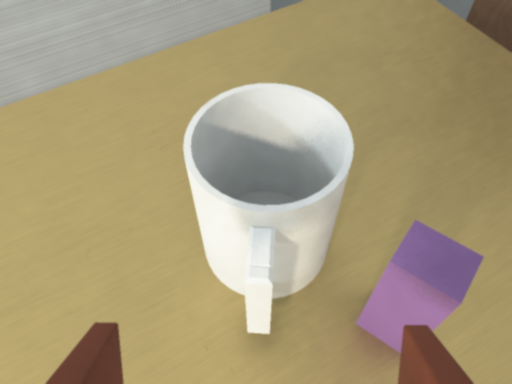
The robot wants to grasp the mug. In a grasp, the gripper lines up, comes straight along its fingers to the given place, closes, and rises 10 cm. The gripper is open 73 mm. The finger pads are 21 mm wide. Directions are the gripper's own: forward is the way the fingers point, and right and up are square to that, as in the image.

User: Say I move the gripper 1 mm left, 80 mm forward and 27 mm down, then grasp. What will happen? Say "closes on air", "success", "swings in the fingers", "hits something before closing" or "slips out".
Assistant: success
